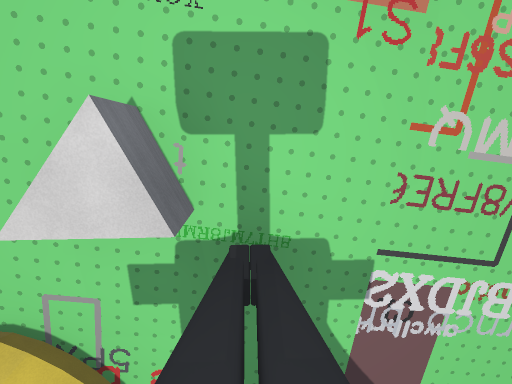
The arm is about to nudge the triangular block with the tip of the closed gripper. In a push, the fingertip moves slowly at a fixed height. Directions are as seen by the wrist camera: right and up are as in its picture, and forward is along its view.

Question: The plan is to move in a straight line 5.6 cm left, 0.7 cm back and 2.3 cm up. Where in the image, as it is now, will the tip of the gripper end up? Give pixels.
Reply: [126, 211]

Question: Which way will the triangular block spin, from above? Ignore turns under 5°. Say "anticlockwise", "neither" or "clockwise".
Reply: neither

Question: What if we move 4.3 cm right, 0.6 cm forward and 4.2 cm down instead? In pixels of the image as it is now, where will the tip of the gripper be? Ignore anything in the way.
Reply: [333, 335]

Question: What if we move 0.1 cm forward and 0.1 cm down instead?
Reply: [249, 258]

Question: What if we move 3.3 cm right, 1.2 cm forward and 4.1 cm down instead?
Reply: [312, 327]

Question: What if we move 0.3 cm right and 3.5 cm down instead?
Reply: [256, 328]
